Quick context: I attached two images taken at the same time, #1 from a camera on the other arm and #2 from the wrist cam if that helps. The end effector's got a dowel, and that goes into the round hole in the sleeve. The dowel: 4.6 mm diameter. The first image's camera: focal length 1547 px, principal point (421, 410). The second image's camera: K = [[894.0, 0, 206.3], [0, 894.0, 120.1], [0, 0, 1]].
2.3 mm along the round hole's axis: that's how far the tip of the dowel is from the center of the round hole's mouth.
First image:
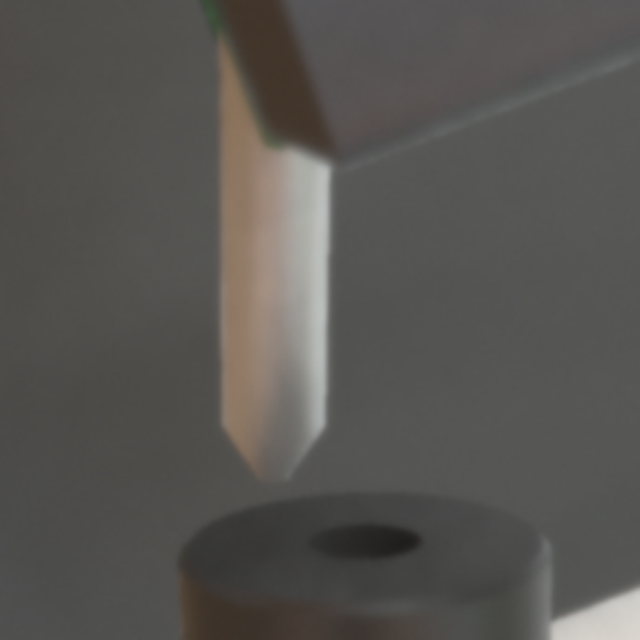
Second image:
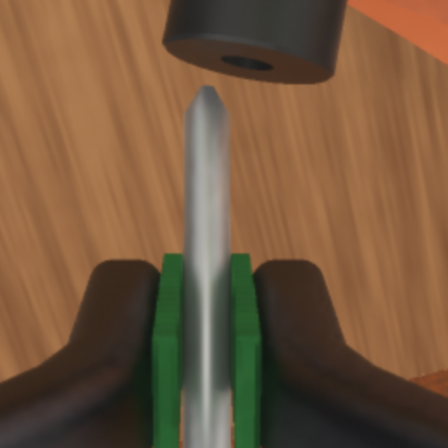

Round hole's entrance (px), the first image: (365, 541)
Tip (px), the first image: (273, 476)
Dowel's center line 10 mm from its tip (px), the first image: (274, 271)
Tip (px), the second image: (206, 86)
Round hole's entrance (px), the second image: (247, 63)
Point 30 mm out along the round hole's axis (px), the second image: (186, 380)
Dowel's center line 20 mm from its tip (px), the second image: (206, 291)
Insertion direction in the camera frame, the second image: [0.19, -0.97, 0.13]
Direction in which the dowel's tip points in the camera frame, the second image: [0.00, -0.99, 0.14]
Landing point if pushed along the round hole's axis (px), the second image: (211, 64)
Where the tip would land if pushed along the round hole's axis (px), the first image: (274, 525)
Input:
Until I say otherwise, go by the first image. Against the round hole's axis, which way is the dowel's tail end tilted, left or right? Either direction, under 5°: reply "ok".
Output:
ok
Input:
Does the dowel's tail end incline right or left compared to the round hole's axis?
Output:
Right
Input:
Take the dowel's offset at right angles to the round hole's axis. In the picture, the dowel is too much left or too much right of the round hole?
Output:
Too much left
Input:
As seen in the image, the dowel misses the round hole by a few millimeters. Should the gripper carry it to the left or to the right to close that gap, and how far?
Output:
To the right, 4.1 mm
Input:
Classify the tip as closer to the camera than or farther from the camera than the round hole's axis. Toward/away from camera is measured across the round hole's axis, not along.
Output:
Farther
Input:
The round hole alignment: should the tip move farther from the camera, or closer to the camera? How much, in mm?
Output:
2.9 mm closer
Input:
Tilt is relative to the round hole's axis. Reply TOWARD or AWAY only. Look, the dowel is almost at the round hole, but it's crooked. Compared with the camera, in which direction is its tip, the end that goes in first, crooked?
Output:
AWAY
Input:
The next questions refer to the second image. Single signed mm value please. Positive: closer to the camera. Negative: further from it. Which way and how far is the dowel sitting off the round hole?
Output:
-3.7
